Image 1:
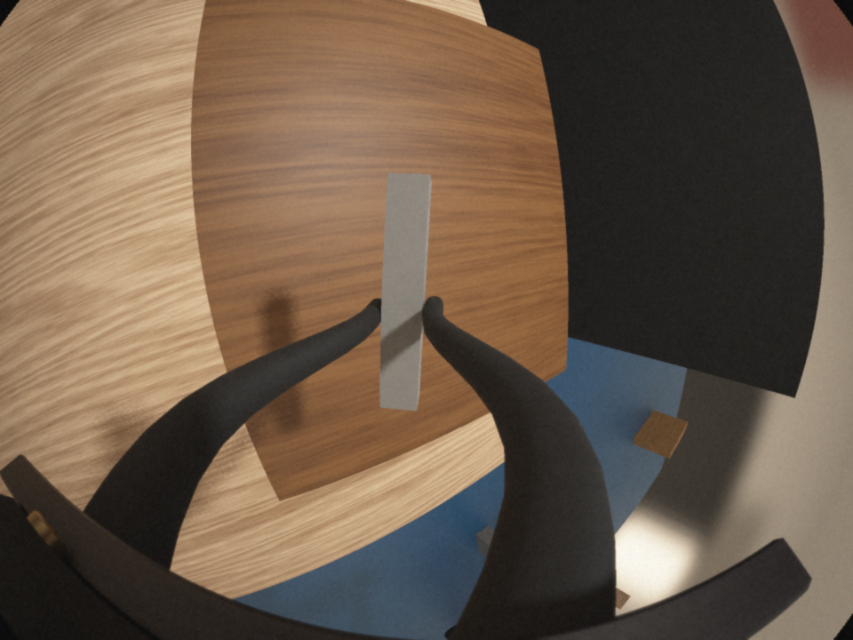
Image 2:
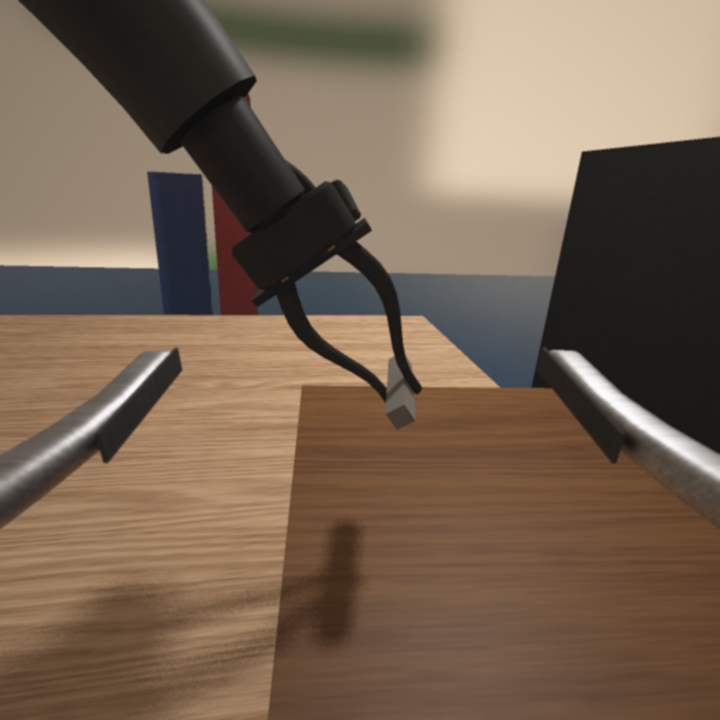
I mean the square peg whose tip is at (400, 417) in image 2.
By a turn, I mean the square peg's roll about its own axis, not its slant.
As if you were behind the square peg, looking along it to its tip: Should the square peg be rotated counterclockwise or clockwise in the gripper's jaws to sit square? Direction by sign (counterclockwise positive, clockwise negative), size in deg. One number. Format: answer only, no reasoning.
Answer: 0
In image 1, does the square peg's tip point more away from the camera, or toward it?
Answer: Away
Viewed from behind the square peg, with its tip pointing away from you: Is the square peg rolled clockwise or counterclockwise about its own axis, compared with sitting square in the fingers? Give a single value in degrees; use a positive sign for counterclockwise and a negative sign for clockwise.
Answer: 0
